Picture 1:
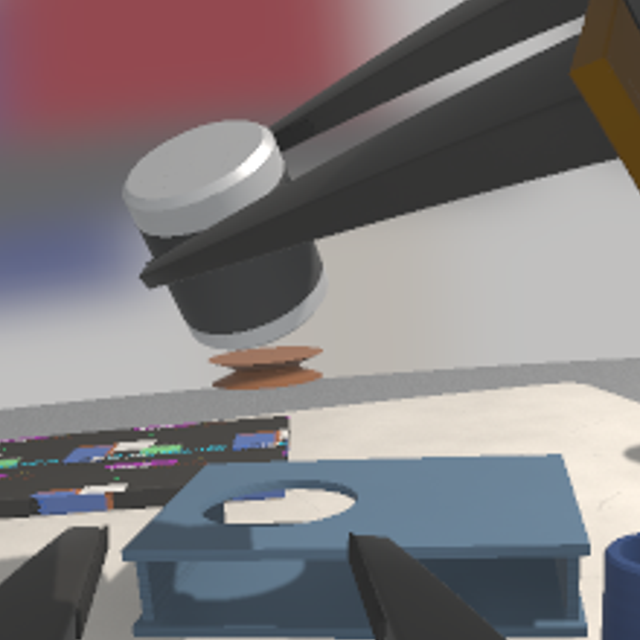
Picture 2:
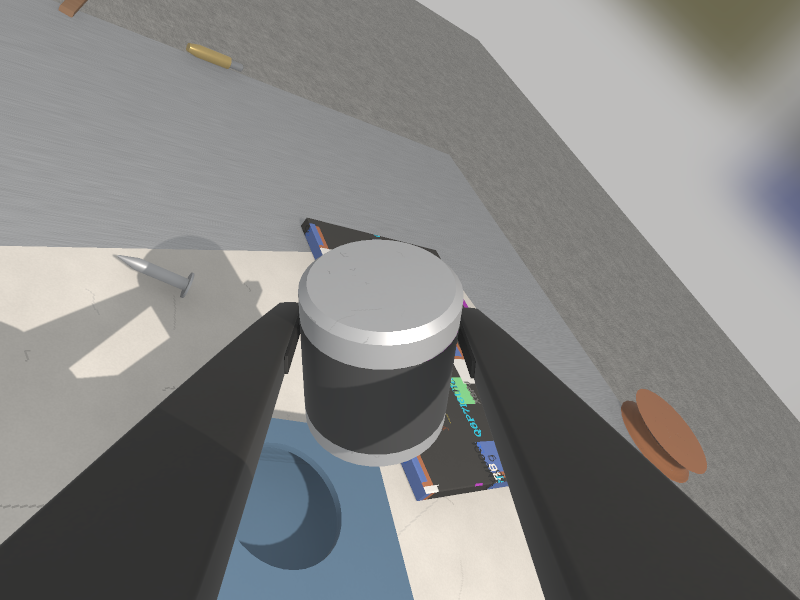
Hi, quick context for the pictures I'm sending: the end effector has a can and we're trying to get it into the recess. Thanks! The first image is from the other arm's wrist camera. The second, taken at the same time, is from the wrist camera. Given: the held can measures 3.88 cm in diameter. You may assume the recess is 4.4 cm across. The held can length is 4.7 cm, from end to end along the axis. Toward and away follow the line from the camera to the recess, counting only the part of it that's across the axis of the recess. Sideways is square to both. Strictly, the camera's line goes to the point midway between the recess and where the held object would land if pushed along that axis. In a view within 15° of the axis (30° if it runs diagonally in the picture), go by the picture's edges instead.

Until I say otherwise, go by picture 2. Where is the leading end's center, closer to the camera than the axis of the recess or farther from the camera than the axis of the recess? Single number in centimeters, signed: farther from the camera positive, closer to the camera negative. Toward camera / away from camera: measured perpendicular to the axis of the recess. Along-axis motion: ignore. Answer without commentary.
-0.13
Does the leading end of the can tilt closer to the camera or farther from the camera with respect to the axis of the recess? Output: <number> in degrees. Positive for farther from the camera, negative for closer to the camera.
20
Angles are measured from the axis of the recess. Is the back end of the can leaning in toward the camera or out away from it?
toward
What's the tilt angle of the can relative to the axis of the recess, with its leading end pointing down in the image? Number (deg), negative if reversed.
27
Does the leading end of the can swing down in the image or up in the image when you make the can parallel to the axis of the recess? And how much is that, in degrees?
Up, 27 degrees
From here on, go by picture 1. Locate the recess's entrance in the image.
(278, 501)
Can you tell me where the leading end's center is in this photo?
(260, 306)
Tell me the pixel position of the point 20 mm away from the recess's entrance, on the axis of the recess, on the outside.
(272, 431)
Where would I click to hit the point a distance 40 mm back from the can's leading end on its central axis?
(204, 180)
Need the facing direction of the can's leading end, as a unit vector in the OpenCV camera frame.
[0.33, 0.63, 0.70]
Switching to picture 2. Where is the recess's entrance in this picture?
(284, 502)
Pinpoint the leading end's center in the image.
(375, 412)
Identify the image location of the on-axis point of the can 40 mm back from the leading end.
(380, 303)
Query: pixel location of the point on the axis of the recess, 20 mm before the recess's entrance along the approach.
(316, 472)
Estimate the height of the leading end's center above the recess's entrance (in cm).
5.42 cm
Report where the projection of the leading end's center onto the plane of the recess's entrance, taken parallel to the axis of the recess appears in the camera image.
(280, 502)
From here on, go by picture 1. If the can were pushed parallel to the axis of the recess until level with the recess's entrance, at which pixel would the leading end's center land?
(277, 503)
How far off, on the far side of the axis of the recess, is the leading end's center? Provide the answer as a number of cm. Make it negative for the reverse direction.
-0.15
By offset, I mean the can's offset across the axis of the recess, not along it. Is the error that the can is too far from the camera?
No
